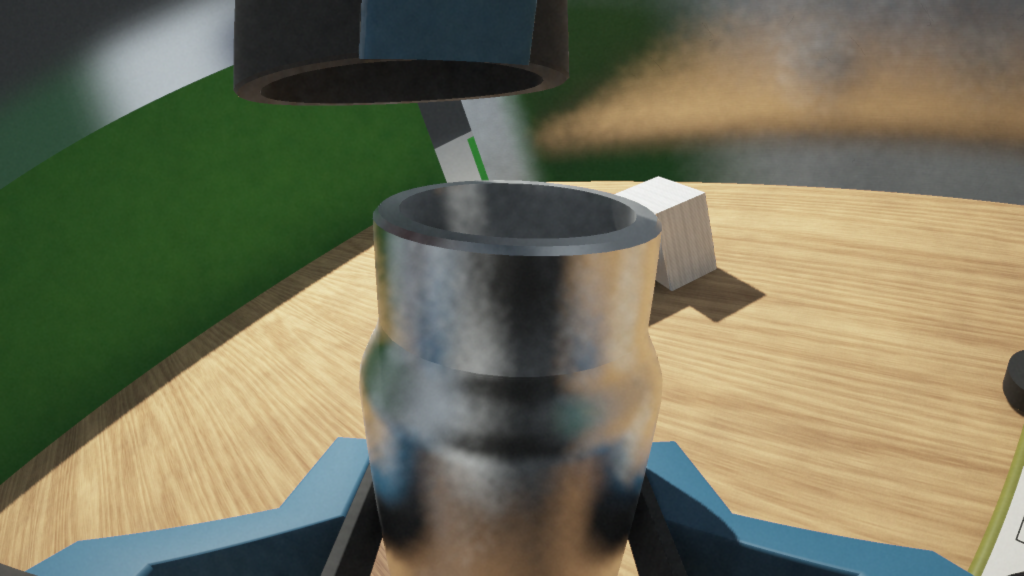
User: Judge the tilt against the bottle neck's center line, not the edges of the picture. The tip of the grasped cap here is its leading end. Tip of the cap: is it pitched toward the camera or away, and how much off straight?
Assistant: Toward, 7.8°
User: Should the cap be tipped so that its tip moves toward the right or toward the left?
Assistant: Its tip should move toward the left.
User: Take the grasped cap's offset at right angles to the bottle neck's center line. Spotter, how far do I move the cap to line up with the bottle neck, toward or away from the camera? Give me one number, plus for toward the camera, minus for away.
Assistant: +6.1 mm
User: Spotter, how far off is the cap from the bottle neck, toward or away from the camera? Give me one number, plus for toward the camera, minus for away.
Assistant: -6.1 mm
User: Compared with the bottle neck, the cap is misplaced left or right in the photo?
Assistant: Left
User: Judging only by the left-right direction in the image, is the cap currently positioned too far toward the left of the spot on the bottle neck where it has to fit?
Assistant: Yes
